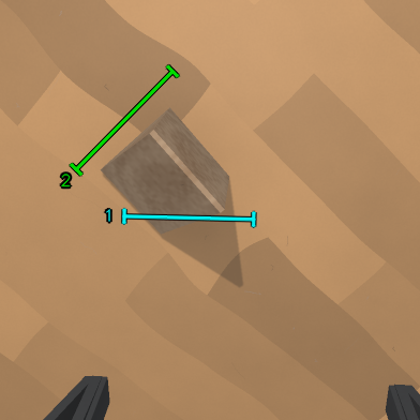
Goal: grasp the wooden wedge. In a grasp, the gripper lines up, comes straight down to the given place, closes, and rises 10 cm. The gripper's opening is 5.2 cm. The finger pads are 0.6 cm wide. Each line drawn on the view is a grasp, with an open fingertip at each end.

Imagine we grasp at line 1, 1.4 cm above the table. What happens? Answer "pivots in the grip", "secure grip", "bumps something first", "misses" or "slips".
slips
